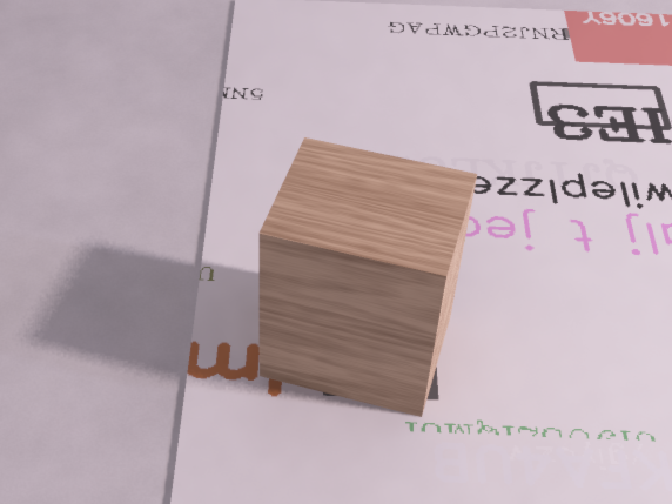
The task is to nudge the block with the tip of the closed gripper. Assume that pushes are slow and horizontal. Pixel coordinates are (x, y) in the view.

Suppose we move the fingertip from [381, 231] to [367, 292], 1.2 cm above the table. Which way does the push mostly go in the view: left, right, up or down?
down

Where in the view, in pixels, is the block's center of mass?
[363, 279]

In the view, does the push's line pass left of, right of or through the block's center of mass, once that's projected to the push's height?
Through it

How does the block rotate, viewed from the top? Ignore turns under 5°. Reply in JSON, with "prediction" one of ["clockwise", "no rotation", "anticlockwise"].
{"prediction": "no rotation"}
